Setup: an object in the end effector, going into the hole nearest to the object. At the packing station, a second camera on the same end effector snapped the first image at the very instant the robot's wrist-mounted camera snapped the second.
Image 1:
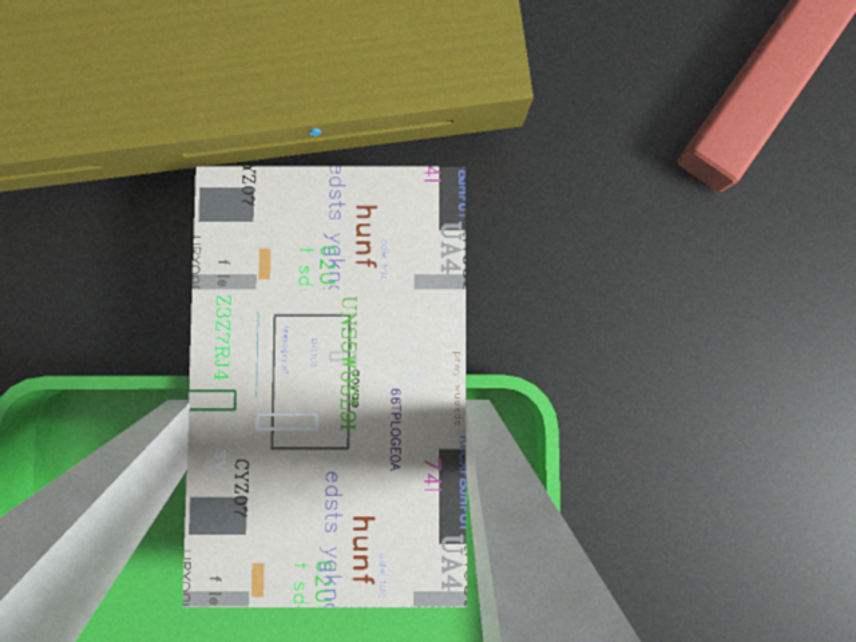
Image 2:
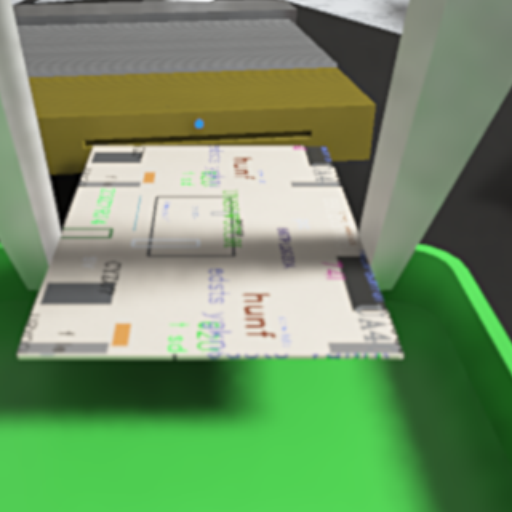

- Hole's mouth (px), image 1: (318, 138)
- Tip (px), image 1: (330, 166)
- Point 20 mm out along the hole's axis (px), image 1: (329, 235)
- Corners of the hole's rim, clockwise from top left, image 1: (189, 153), (446, 121), (445, 124), (191, 155)
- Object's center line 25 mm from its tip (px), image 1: (329, 289)
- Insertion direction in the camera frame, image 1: [-0.13, -0.99, 0.08]
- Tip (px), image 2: (209, 147)
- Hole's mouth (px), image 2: (199, 139)
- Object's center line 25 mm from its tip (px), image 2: (209, 189)
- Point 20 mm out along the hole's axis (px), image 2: (209, 169)
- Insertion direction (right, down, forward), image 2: [-0.13, -0.53, 0.84]
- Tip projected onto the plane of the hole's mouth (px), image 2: (206, 139)
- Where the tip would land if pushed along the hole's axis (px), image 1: (327, 137)
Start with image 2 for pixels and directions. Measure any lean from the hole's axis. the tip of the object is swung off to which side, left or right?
right
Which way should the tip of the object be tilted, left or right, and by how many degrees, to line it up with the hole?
Left, 7 degrees
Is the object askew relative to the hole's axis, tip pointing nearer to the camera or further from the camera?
Further
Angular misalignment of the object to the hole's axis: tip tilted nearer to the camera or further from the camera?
Further
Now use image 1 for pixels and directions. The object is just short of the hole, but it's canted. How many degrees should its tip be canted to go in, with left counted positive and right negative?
+7°
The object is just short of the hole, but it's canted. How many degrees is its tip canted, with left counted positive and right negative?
-7°
